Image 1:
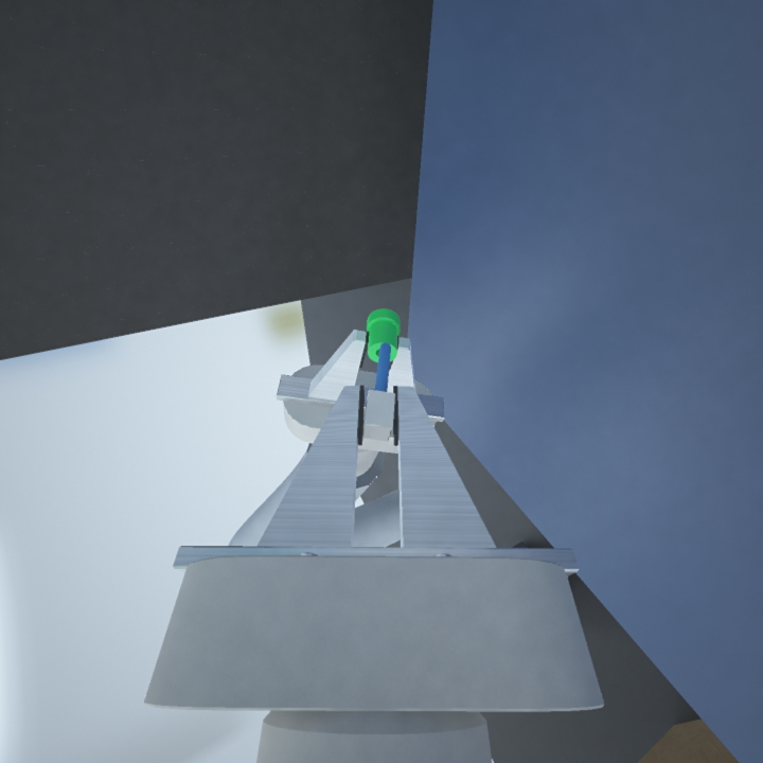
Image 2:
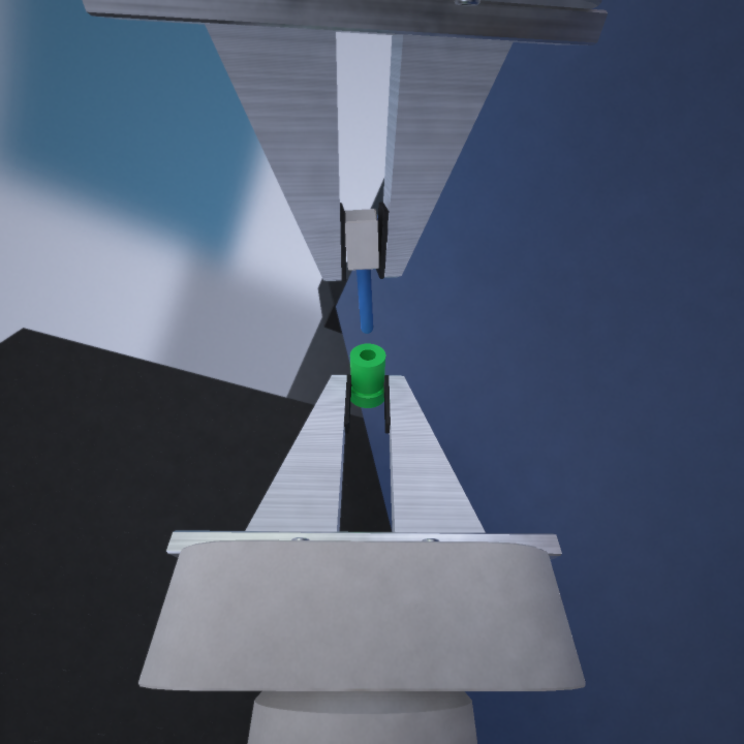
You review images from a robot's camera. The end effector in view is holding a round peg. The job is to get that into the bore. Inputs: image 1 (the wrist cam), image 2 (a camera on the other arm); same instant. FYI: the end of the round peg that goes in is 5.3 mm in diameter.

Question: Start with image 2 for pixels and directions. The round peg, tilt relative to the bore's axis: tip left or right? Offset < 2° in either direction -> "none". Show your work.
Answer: Tip at (367, 332)
30 mm back along its center line: (363, 266)
If it were straight, that would be at (367, 265)
The difference has a component of 4.2 px left
At about 2.77 px/mm, that's 4.2 / 2.77 = 1.5 mm
Its tail end leans asin(1.5 / 30) = 3° that way, so its tip points right
=> right
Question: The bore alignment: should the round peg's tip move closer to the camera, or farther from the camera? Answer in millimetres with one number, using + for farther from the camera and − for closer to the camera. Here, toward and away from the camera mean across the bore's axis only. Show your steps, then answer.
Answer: Image 2: tip at (367, 332), bore at (367, 354)
Image 1: tip at (385, 344), bore at (382, 353)
Let g be the gap along the axis, d the offset away from image 2's camera, and s the offset to the right in image 2
s ≈ -0.3 mm
In image 2 it looks 9.6 mm out along the axis: 0.75 g + 0.66 d = 9.6
In image 1 it looks -4.1 mm out along the axis: 0.72 g - 0.68 d + 0.11 s = -4.1
Solving: g = 3.9 mm, d = 10.1 mm
=> -10.1
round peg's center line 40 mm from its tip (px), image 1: (378, 416)
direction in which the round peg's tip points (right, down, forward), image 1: [0.08, -0.77, 0.63]
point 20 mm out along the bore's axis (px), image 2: (368, 314)
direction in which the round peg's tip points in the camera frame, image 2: [0.04, 0.71, 0.70]
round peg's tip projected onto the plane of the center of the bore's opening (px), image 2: (367, 339)
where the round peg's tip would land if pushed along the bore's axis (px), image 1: (386, 338)
